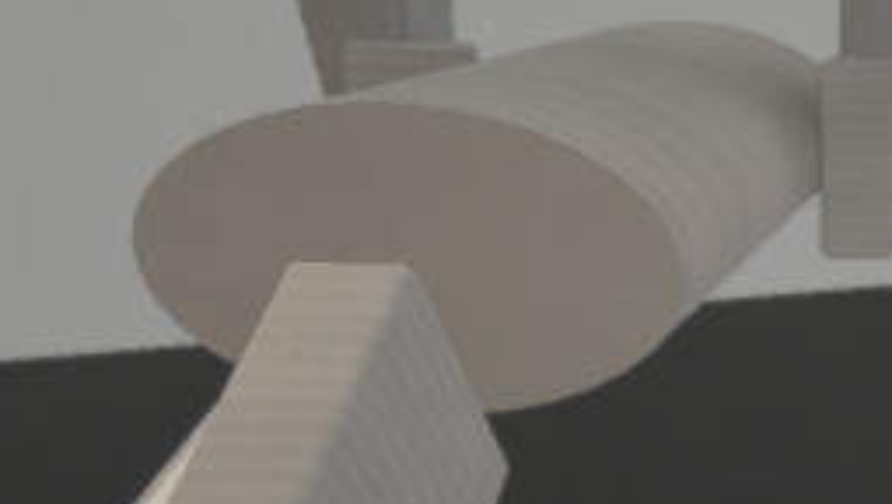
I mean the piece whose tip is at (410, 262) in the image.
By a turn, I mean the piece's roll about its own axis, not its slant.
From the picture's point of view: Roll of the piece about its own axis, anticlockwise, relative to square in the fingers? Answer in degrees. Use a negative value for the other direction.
-2
